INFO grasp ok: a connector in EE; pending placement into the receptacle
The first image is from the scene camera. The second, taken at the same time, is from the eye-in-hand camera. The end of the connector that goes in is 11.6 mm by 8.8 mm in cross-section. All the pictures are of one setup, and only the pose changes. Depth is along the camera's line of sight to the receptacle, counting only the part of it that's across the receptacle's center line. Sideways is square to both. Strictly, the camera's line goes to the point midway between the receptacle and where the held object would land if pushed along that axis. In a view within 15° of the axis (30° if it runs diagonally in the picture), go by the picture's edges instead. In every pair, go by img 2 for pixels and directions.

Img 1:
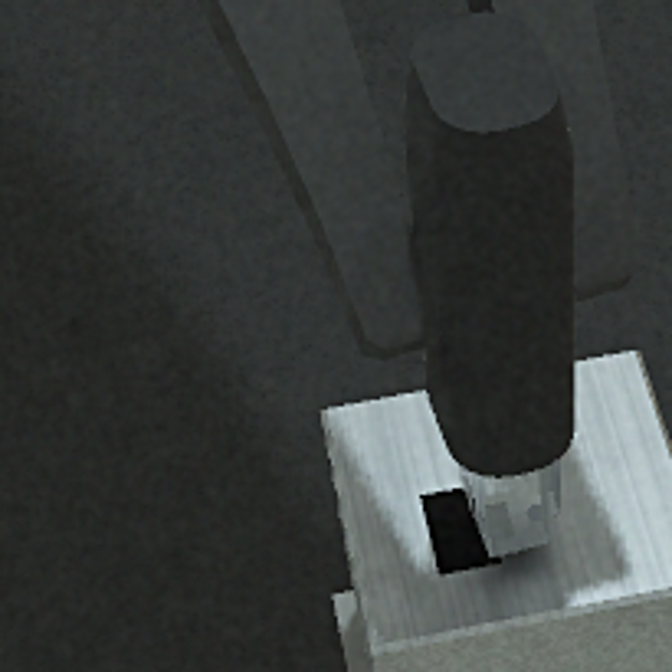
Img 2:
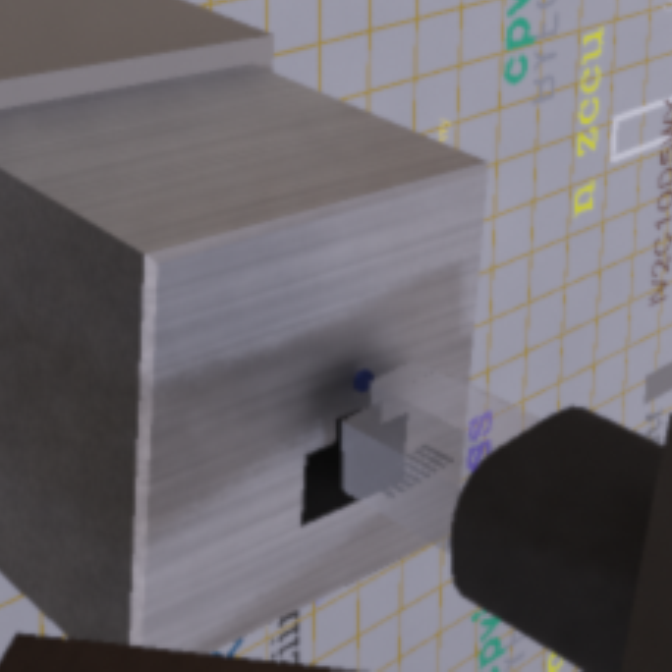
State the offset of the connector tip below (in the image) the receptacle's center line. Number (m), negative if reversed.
-0.0045
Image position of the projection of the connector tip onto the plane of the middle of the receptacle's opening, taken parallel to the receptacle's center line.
[369, 414]

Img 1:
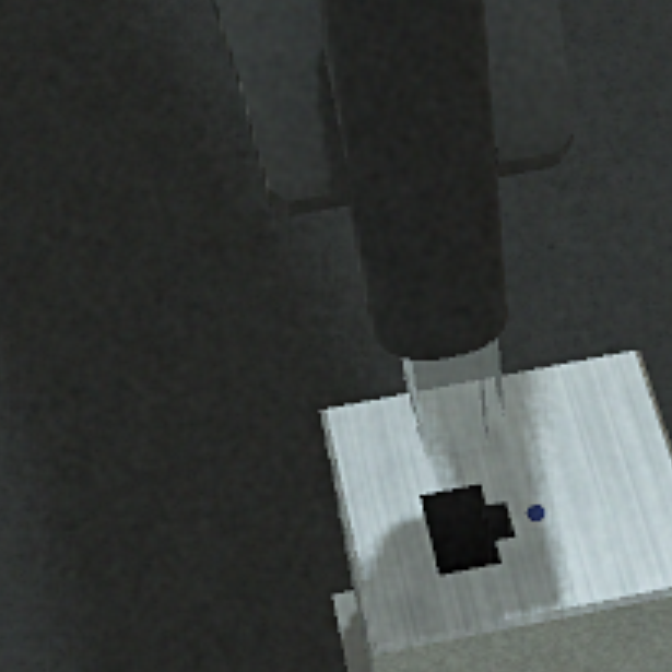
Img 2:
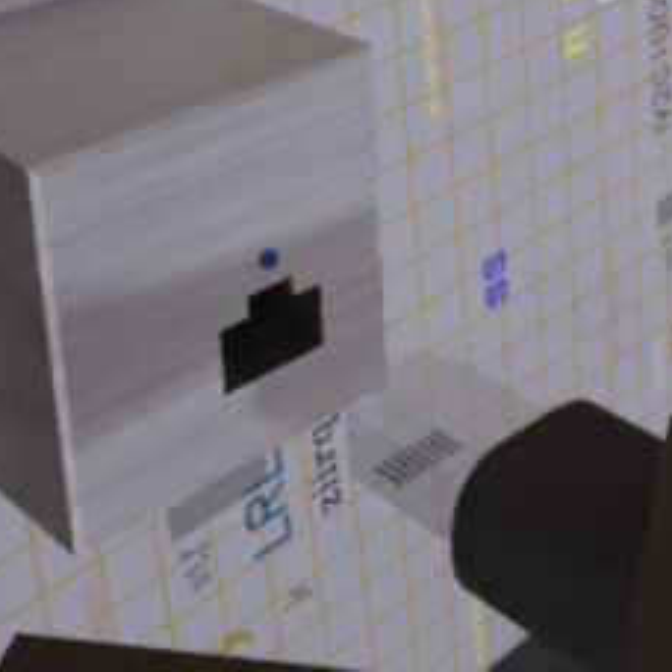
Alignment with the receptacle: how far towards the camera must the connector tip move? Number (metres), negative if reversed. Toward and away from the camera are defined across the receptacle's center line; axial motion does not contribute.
0.0000
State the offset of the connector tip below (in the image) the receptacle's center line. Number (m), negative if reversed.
0.0000
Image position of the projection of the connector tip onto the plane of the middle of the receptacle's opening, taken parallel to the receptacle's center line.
[273, 338]

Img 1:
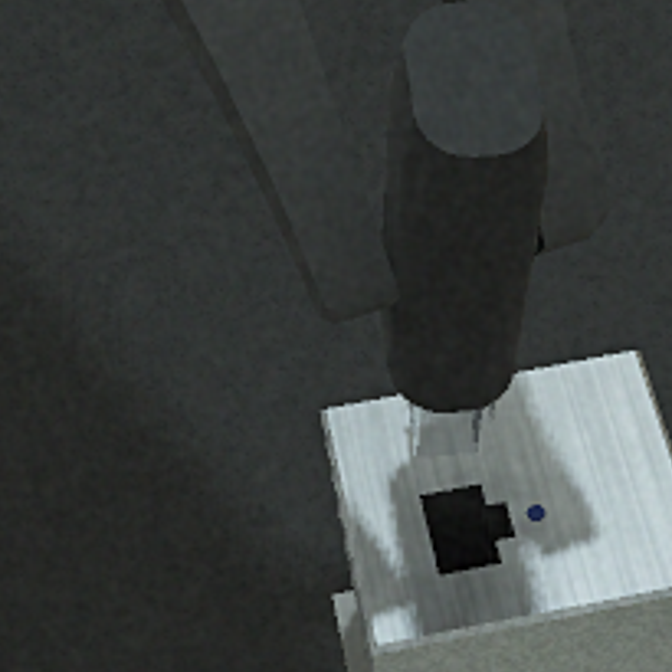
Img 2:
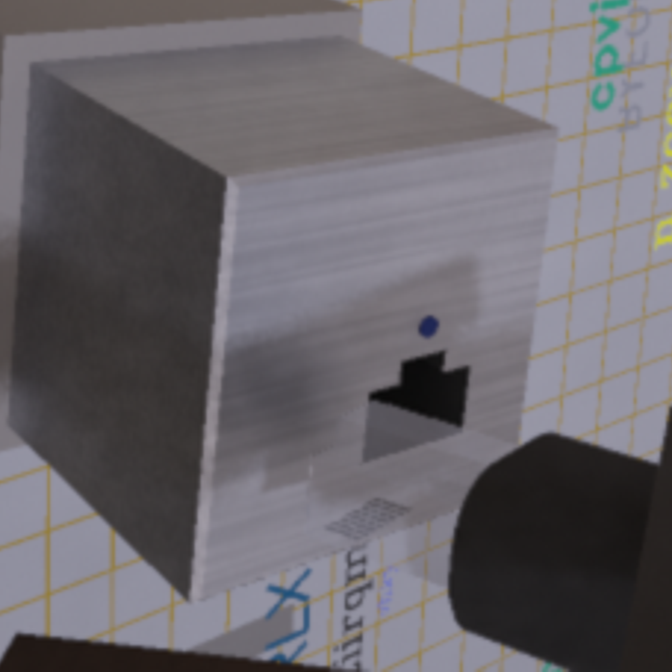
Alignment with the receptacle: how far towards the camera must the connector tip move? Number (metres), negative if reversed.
-0.0098
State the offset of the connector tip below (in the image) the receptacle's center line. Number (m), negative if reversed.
0.0074
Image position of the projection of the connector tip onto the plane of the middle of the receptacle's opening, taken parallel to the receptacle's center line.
[306, 440]

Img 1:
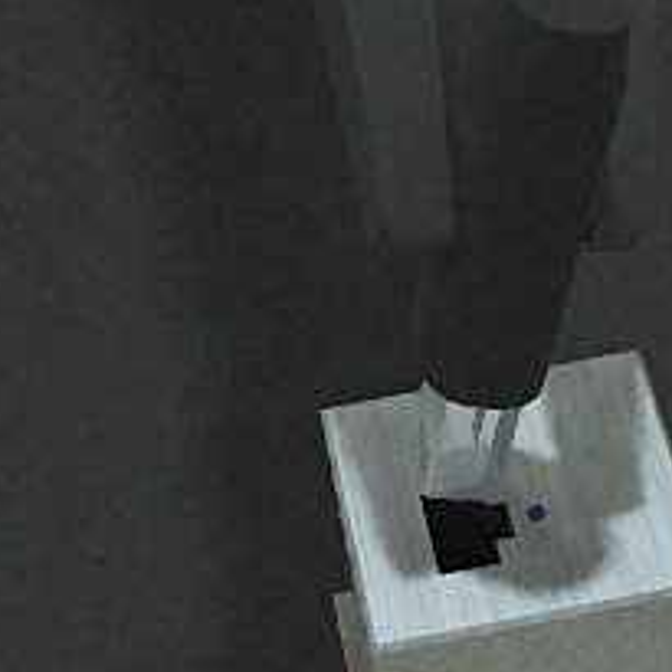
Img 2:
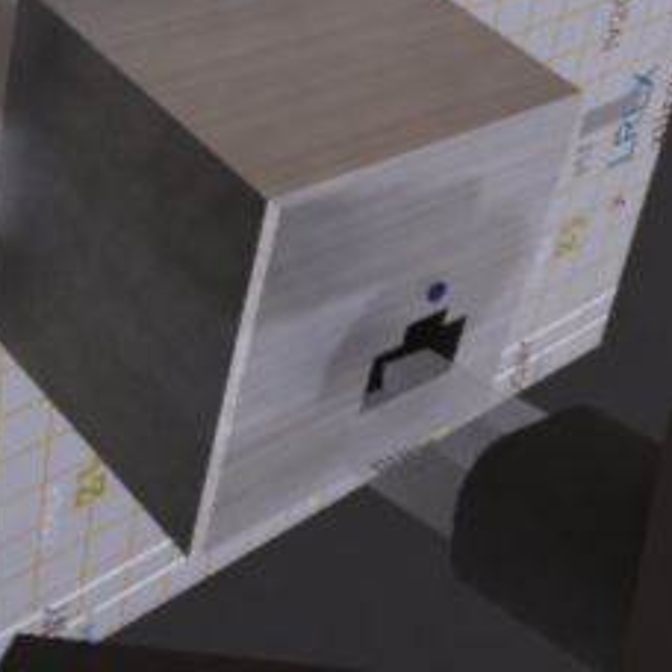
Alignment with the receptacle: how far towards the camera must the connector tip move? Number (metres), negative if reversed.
-0.0041
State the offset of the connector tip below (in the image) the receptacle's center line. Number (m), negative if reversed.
0.0040
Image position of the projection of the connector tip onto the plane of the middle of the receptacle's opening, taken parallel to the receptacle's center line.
[367, 384]

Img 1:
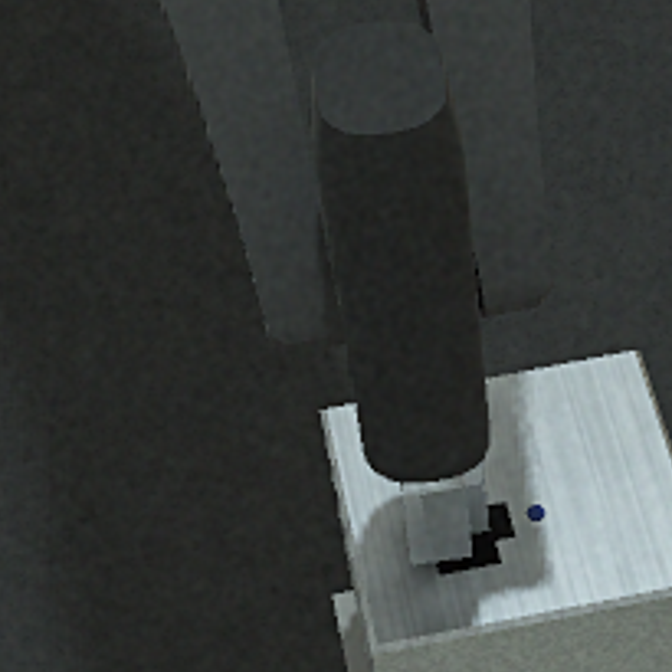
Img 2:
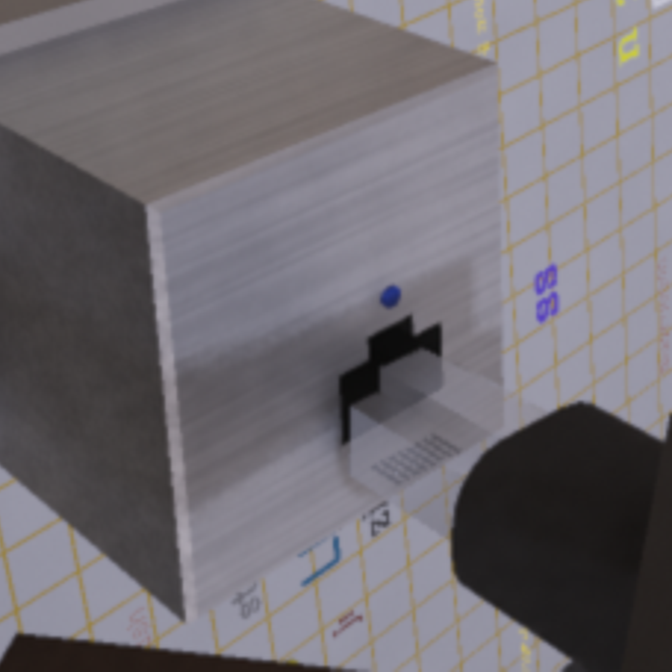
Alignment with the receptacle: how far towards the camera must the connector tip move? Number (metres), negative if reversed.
0.0014
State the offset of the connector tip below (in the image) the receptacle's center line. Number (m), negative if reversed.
0.0021
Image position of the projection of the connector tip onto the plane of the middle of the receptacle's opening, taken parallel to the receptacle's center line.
[389, 408]
